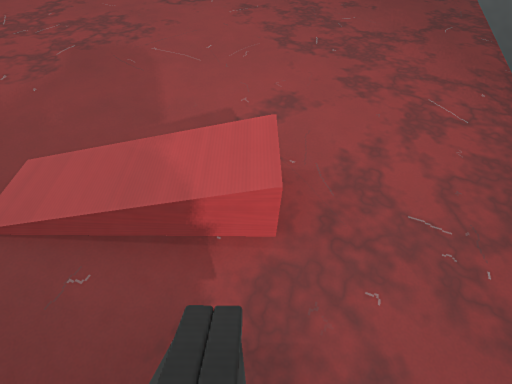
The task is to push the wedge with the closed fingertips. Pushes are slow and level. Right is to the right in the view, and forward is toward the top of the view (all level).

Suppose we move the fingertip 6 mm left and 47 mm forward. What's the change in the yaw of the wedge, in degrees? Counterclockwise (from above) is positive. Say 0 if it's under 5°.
9

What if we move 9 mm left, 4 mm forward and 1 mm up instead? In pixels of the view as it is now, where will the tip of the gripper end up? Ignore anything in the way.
(182, 300)

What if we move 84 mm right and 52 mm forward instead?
(435, 179)

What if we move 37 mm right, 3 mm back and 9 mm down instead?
(344, 337)
